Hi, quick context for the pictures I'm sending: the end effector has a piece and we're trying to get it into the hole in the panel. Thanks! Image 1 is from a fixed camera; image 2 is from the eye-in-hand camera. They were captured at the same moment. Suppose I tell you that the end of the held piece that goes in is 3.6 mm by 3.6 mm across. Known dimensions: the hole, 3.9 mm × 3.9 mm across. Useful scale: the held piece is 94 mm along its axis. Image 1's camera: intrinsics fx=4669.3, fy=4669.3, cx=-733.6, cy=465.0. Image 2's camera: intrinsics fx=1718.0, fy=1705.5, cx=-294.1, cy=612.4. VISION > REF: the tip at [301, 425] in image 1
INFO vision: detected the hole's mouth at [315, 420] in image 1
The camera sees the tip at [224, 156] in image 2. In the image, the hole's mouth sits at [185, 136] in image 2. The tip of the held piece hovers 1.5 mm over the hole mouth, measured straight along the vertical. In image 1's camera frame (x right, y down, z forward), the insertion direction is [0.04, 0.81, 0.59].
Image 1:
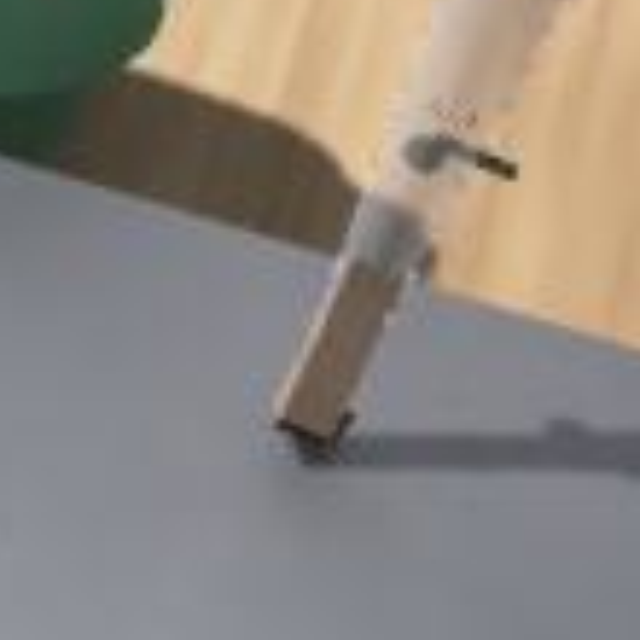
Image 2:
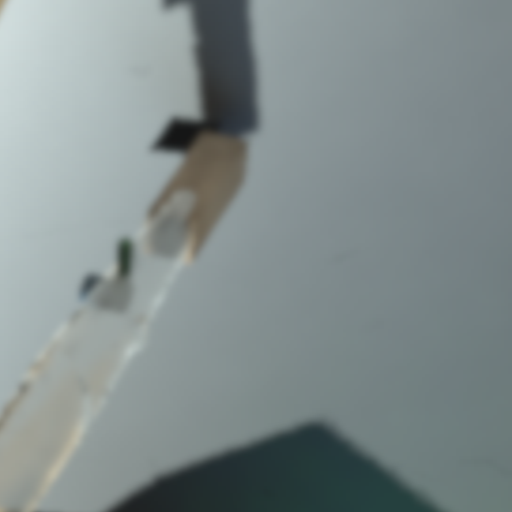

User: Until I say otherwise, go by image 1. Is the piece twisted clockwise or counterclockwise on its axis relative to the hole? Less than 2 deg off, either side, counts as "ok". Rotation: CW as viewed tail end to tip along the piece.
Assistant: counterclockwise
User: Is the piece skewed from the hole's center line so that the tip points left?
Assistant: yes
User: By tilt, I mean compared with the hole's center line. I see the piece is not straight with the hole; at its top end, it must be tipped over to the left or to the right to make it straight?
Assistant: It must be tipped to the left.
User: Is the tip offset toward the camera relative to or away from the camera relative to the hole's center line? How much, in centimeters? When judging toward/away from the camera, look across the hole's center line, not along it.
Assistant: 0.3 cm toward
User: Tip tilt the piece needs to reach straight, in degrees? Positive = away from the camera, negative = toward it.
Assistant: +30°
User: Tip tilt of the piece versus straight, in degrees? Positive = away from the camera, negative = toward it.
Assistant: -30°
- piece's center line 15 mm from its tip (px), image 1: [400, 213]
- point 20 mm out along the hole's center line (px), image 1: [343, 162]
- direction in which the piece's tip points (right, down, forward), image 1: [-0.38, 0.91, 0.18]
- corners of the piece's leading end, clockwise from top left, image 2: [203, 130], [250, 139], [245, 181], [199, 171]
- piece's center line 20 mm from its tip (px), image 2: [122, 306]
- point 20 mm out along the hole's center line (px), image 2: [215, 363]
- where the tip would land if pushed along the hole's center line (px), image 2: [222, 139]
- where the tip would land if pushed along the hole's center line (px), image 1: [299, 444]
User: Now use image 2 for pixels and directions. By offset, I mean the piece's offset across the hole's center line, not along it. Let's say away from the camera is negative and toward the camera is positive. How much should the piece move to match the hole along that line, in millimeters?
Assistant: +1 mm
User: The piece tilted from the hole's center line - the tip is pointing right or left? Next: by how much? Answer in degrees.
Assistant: 24 deg right
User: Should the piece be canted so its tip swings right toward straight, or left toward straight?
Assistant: Left
